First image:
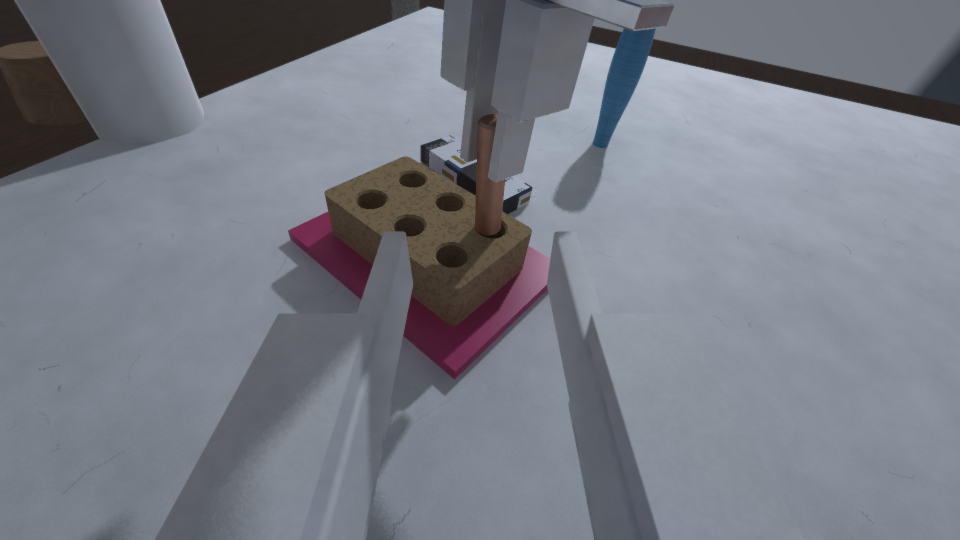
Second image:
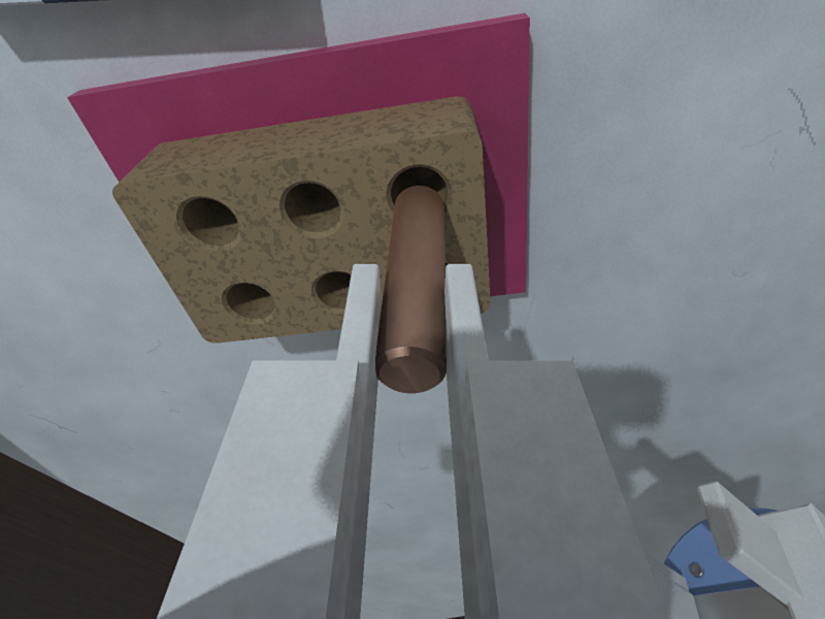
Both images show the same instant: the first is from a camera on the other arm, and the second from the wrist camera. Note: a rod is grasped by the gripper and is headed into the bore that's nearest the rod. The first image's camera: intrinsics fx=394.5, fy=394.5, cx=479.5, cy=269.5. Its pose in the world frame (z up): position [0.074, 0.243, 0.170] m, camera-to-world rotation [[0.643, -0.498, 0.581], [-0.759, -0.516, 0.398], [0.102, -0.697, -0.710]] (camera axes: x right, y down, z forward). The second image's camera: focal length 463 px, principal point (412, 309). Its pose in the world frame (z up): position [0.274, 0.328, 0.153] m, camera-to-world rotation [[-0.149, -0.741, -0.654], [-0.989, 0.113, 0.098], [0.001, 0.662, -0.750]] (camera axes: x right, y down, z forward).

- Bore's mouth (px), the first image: (491, 227)
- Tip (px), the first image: (487, 228)
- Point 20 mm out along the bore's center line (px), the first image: (496, 196)
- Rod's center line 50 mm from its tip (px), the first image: (493, 141)
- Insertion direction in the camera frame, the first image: [-0.10, 0.70, 0.71]
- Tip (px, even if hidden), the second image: (419, 205)
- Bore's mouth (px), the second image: (419, 195)
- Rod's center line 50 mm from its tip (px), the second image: (411, 337)
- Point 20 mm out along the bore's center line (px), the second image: (420, 234)
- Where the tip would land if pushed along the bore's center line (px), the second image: (419, 204)
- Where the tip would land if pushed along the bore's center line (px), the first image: (487, 229)

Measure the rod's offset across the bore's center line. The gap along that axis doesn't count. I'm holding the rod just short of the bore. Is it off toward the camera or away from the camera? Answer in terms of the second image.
It's off away from the camera.

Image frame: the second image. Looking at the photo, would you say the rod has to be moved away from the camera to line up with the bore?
No

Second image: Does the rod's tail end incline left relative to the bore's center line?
Yes

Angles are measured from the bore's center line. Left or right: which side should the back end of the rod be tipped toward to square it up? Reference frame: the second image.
Right

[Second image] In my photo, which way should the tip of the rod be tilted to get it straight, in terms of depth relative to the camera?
Away from the camera

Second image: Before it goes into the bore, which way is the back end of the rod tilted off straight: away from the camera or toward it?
The back end is tilted 3° away from the camera.

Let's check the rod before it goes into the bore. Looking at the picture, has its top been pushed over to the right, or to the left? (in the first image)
Left

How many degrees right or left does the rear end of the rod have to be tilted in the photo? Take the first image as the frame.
4° right.
